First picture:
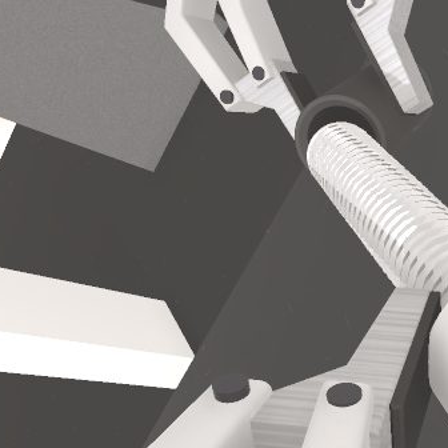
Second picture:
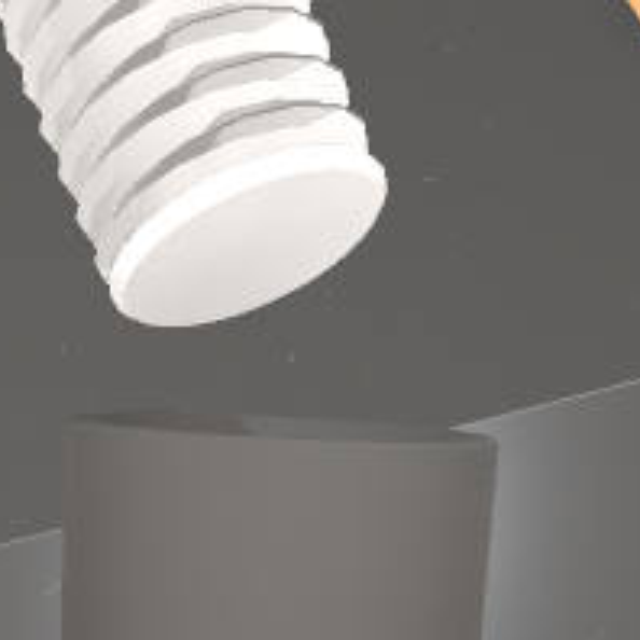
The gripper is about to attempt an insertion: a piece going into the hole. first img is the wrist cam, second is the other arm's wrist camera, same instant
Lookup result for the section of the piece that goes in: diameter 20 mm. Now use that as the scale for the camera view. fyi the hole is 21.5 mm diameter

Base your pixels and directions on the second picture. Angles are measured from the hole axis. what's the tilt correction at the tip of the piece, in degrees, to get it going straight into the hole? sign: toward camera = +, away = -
-22.4°

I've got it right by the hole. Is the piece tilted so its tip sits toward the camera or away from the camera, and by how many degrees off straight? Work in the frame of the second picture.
Tip toward the camera, 22.4°

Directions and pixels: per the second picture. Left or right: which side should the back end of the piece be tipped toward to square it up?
Right

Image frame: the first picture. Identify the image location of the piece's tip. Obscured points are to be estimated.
(339, 154)

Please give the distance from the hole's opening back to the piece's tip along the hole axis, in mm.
11 mm

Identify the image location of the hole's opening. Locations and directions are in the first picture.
(340, 143)

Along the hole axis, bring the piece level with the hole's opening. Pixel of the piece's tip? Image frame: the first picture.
(350, 144)

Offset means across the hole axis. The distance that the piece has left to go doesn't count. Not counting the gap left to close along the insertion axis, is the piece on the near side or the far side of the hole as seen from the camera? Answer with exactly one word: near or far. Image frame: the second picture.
far

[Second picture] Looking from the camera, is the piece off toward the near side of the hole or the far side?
Far side

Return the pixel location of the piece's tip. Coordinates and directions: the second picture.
(252, 252)

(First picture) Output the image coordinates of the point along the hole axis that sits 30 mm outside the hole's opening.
(306, 173)

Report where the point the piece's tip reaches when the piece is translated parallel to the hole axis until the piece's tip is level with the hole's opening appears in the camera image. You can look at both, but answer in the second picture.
(244, 422)

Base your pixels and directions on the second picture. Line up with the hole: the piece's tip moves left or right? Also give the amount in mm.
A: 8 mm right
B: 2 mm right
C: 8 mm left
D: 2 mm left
B

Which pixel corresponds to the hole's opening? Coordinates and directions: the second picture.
(281, 426)

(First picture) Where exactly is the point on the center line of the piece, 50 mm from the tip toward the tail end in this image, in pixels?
(401, 223)
